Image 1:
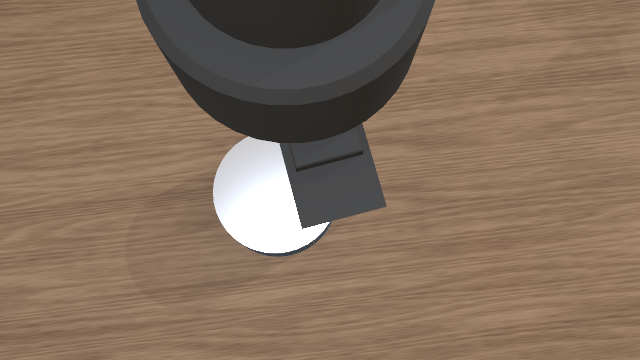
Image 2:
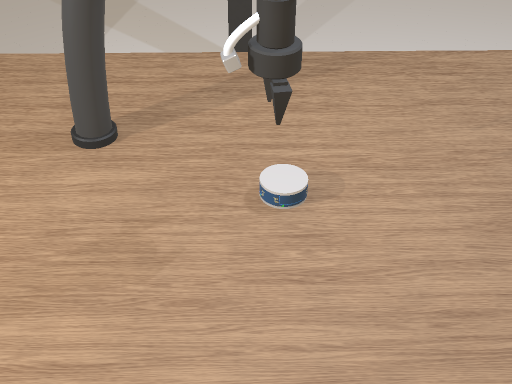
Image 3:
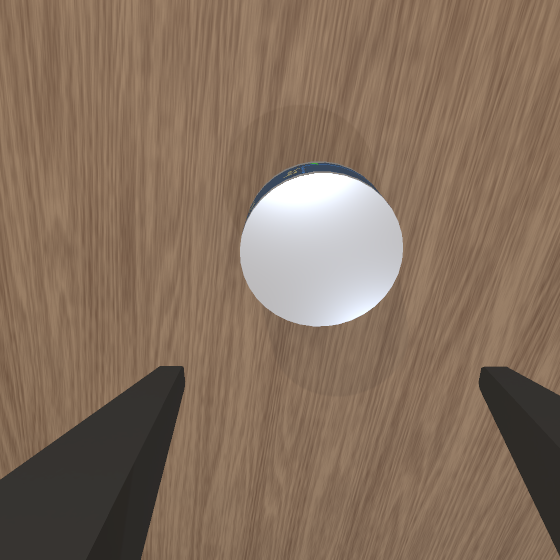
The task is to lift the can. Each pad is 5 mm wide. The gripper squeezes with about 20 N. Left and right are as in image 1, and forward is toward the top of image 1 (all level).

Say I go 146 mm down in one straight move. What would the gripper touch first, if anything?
The can
